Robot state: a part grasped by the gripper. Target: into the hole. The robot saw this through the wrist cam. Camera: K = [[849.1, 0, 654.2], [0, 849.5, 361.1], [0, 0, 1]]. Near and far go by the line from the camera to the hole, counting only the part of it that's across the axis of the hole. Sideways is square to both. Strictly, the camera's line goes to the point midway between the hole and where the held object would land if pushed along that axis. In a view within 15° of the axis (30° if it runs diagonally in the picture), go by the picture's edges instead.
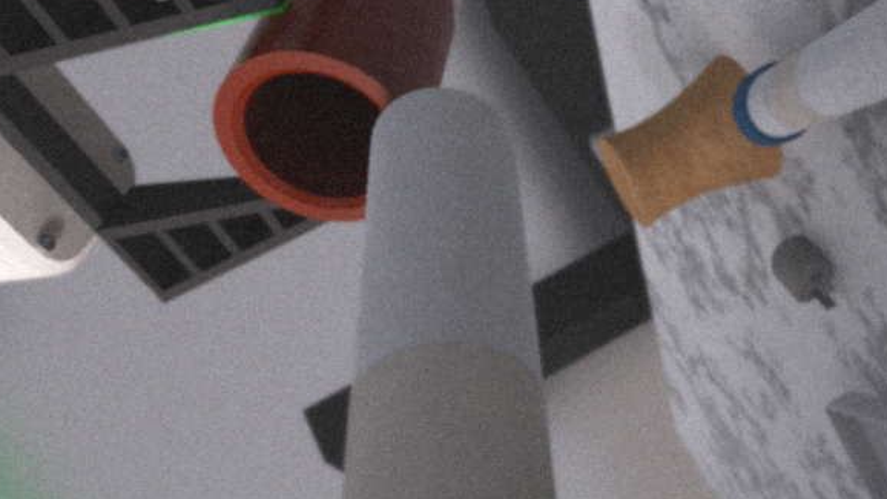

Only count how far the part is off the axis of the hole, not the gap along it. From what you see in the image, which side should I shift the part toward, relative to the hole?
The left

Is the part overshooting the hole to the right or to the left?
right

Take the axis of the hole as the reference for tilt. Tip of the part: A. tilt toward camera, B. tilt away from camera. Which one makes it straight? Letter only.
A

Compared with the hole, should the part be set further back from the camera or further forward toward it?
Further back

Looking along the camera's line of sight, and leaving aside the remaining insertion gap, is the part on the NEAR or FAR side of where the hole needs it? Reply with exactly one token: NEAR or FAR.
NEAR

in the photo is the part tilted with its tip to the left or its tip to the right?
left

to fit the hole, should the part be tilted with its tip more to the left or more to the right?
right

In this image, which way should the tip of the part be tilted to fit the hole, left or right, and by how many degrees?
Right, 7 degrees
